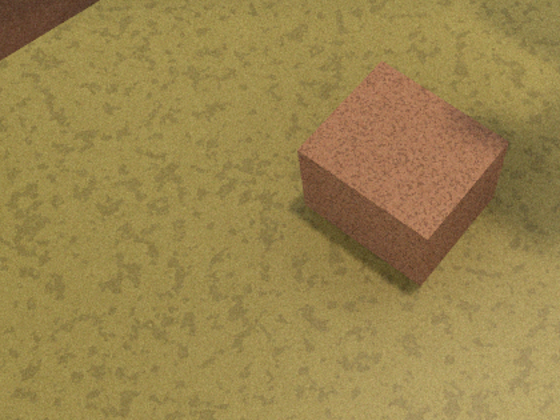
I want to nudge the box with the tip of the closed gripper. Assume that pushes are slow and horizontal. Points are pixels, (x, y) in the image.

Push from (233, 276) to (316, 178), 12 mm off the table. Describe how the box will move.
It slides, and turns clockwise by about 30° (seen from above).
